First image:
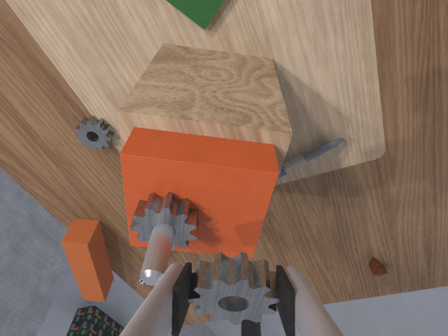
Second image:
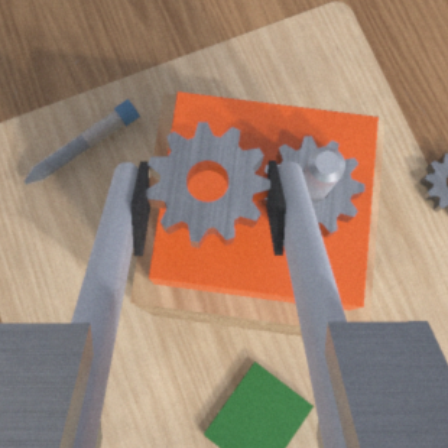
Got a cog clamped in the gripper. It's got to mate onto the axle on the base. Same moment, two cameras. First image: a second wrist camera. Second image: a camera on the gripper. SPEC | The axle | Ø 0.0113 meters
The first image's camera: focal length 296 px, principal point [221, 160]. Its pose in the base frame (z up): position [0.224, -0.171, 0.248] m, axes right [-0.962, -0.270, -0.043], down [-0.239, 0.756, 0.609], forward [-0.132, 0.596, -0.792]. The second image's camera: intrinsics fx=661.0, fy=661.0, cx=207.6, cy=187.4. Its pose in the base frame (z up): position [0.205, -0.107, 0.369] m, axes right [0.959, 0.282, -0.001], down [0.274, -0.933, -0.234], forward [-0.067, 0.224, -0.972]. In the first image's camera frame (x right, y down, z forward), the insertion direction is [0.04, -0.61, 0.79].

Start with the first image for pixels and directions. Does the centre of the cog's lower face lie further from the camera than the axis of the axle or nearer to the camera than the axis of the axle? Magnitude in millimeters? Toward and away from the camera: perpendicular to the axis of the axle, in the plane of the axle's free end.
Nearer, 14 mm
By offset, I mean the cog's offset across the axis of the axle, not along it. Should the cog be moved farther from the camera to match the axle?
Yes
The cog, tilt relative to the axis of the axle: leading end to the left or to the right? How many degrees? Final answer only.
0 degrees
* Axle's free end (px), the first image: [151, 281]
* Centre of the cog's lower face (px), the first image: [233, 277]
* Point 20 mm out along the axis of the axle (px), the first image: [139, 330]
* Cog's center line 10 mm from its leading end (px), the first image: [233, 301]
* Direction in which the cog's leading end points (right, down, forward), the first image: [0.04, -0.61, 0.79]
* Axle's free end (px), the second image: [327, 162]
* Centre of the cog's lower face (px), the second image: [207, 190]
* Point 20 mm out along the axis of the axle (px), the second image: [340, 142]
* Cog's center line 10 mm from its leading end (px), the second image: [207, 181]
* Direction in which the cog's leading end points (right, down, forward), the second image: [0.00, 0.23, 0.97]
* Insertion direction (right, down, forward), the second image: [0.00, 0.23, 0.97]
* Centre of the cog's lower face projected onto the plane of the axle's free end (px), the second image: [207, 191]
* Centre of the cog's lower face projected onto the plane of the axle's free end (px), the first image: [234, 272]
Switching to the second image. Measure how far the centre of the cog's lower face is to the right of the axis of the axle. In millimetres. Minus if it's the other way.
-31
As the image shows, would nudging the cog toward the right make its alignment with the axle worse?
No
